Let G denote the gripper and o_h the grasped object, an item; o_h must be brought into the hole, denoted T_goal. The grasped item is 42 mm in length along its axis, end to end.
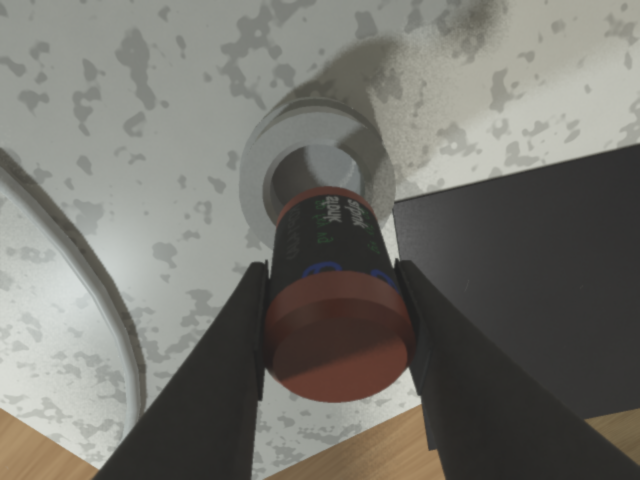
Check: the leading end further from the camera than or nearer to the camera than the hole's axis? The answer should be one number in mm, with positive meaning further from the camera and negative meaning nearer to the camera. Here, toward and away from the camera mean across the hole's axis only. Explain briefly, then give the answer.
Leading end at x=326, y=228, hole at x=318, y=194
Gap along the axis ≈ 11.5 mm
Pushed straight in, it lands at x=323, y=212
Its miss has a component of 18.1 px further from the camera
Scale that way ≈ 3.27 px/mm
Offset = 18.1 / 3.27 = 5.5 mm
So: 5.5
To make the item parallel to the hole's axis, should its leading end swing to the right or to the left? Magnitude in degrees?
2 deg left
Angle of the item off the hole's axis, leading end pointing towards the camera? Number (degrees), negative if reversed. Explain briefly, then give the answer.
Leading end at x=326, y=228
30 mm back along its center line: x=334, y=310
If it were straight, that would be at x=338, y=292
The difference has a component of 18.2 px further from the camera
At about 4.29 px/mm, that's 18.2 / 4.29 = 4.2 mm
Its back end leans asin(4.2 / 30) = 8° that way, so its leading end points nearer to the camera
So: 8
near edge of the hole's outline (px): x=309, y=146
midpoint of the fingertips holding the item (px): x=331, y=282
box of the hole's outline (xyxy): [269, 146, 366, 238]
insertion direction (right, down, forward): [-0.06, -0.43, 0.90]
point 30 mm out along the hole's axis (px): x=325, y=240
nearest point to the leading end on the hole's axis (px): x=320, y=209
